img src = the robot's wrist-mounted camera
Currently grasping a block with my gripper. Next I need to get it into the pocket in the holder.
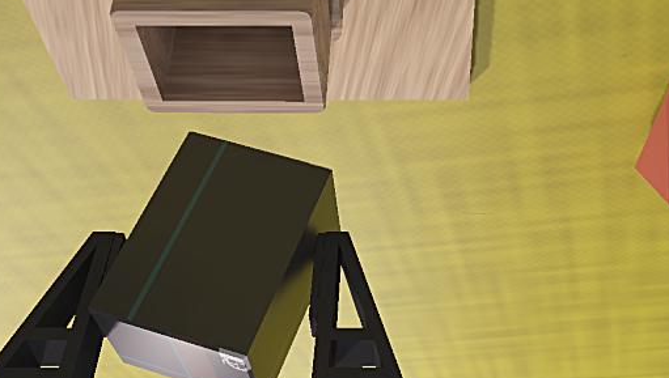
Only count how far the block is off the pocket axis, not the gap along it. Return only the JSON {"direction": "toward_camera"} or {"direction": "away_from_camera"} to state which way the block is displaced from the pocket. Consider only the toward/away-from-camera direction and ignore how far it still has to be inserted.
{"direction": "away_from_camera"}
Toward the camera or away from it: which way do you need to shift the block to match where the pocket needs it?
Toward
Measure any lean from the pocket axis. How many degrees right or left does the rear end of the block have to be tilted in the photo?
17° right.
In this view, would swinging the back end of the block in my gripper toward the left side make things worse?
Yes
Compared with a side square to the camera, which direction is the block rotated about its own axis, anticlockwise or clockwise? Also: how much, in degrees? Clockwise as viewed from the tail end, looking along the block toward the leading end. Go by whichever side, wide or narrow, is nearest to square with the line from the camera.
Anticlockwise, 22 deg
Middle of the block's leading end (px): (268, 181)
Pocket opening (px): (224, 65)
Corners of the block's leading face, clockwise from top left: (193, 131), (330, 168), (339, 227), (214, 192)
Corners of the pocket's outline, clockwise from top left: (134, 25), (292, 25), (304, 101), (162, 101)
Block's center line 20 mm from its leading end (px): (217, 283)
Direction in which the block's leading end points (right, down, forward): [0.31, -0.80, 0.52]
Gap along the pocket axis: 20.1 mm
